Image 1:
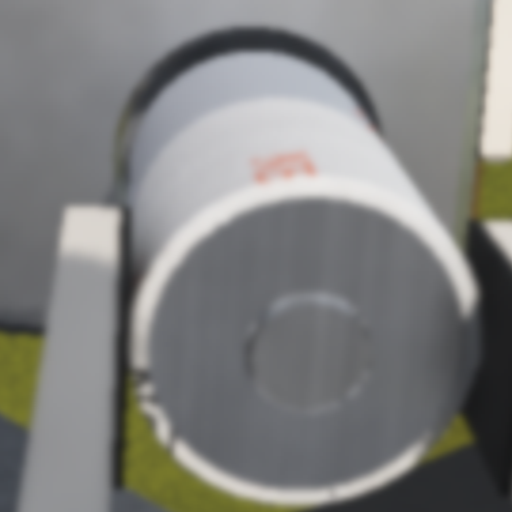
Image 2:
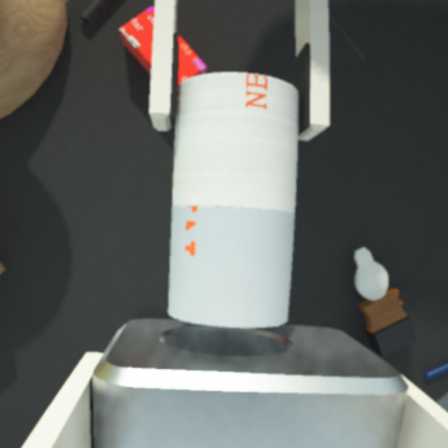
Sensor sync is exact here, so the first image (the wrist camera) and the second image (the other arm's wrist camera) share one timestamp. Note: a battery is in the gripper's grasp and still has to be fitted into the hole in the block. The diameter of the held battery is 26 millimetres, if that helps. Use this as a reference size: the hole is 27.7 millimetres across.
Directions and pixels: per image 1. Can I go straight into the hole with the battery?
Yes. It's lined up and straight, so guide it straight in.
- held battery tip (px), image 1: (253, 171)
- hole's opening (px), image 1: (249, 160)
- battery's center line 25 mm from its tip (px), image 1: (275, 244)
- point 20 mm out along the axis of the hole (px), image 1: (265, 212)
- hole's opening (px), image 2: (226, 338)
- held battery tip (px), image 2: (227, 316)
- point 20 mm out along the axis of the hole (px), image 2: (231, 247)
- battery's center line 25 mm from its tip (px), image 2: (233, 201)
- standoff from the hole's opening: 4.9 mm
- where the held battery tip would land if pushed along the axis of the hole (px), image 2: (226, 338)
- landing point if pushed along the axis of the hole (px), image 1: (249, 160)
